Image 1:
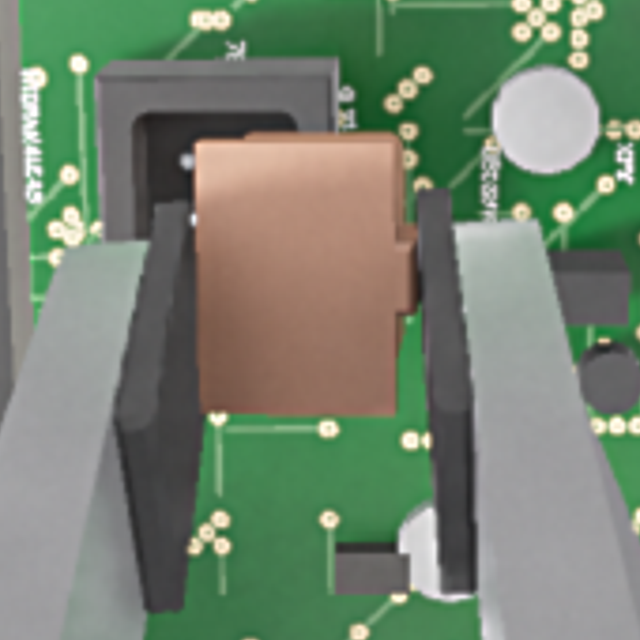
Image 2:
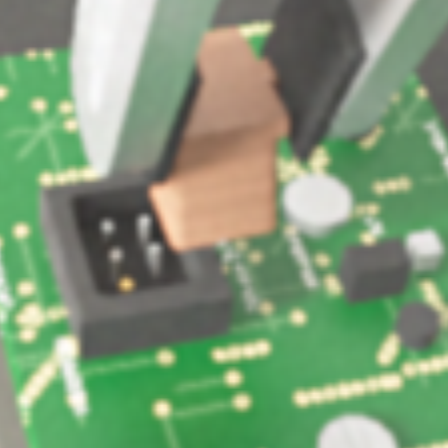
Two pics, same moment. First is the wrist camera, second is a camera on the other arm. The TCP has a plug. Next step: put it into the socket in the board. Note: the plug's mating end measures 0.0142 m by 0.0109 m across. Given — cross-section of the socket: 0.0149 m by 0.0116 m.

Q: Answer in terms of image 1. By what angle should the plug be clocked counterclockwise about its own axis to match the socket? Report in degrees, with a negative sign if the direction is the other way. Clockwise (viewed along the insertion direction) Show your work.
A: Across its leading end, its midline runs from (242, 238) to (404, 239)
Matched to the socket, that would run from (242, 238) to (404, 239)
So it's rolled about 0°
Answer: 0
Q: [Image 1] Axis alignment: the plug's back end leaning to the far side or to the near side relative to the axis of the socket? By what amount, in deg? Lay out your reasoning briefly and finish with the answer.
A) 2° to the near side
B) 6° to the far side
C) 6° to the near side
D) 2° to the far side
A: If it were straight, the plug would be seen about 17° from end-on
It's seen about 11° from end-on
Its back end leans 17 - 11 = 6° to the near side, so its leading end points to the far side
Answer: C
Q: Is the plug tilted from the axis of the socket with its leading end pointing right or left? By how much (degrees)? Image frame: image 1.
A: 5° right
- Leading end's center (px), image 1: (323, 238)
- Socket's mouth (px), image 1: (216, 215)
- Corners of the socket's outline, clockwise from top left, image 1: (129, 111), (297, 110), (302, 317), (137, 318)
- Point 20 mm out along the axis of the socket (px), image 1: (172, 309)
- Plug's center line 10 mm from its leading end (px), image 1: (305, 265)
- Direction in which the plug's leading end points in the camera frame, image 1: [0.05, -0.03, 1.00]
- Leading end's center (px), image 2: (207, 198)
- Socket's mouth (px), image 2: (134, 236)
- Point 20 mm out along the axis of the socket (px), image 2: (141, 91)
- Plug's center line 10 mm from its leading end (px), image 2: (207, 119)
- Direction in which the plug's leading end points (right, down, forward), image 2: [0.02, 0.67, 0.74]
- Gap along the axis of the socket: 4.6 mm
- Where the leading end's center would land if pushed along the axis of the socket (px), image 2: (204, 228)
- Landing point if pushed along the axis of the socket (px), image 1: (327, 220)
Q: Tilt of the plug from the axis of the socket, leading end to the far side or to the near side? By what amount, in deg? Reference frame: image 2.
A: 6° to the near side
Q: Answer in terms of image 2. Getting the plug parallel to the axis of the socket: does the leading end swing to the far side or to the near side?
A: Far side
